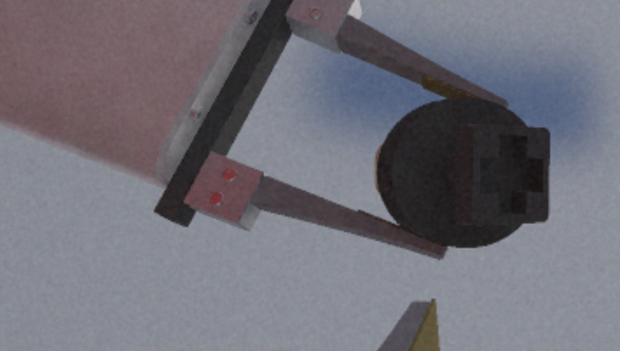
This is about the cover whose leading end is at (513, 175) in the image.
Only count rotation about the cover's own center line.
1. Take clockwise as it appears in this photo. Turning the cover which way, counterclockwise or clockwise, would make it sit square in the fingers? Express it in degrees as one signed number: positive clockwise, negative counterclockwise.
27.3
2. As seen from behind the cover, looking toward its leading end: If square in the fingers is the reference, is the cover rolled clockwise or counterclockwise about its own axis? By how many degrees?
clockwise, 27.3 deg
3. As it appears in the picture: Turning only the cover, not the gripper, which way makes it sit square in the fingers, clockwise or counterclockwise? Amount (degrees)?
clockwise, 27.3 deg
